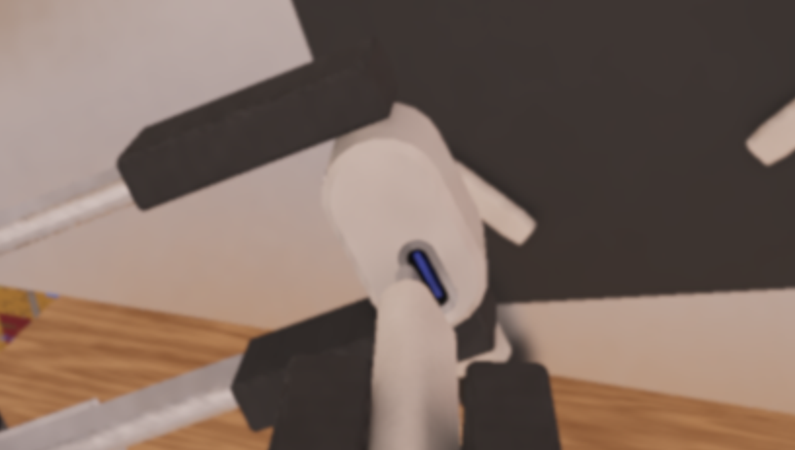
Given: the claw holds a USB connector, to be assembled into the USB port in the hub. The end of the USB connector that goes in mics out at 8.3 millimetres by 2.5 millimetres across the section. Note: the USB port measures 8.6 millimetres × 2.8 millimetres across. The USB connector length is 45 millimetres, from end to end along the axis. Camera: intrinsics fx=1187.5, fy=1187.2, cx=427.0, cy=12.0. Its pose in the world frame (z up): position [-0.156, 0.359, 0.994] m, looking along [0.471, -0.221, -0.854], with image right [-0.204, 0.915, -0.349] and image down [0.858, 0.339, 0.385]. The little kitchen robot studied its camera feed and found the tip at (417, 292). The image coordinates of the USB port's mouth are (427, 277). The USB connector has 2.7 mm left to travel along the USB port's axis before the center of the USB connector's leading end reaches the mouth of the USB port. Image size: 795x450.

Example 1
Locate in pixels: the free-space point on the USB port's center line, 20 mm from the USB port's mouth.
(426, 358)
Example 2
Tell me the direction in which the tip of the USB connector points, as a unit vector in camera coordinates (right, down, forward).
[0.00, -0.23, 0.97]
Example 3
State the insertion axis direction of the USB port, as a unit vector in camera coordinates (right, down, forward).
[0.01, -0.22, 0.97]
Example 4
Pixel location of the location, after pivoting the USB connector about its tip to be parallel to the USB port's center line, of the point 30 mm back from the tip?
(412, 429)
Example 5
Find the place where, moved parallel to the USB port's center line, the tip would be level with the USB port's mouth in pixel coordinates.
(418, 282)
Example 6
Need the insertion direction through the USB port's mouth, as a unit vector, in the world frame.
[0.27, -0.28, -0.92]
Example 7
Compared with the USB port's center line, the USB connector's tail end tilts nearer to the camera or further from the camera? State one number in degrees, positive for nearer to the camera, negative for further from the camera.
0
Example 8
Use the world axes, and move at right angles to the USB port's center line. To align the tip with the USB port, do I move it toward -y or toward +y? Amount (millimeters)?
+y, 1 mm
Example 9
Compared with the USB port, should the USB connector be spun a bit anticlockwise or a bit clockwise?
clockwise
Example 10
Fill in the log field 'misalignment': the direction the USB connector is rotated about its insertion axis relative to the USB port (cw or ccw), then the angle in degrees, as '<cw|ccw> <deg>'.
ccw 3
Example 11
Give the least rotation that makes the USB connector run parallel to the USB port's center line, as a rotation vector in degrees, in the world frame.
[1, 0, 0]
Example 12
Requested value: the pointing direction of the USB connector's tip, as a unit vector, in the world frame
[0.27, -0.29, -0.92]
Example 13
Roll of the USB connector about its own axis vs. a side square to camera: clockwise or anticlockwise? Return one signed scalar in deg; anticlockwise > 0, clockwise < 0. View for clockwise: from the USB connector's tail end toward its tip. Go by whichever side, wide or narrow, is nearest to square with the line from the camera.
31
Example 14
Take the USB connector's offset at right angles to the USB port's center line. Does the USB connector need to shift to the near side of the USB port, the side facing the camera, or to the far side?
near
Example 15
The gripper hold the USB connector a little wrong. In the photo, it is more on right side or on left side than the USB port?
Left side
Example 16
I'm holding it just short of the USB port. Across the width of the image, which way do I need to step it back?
To the right.
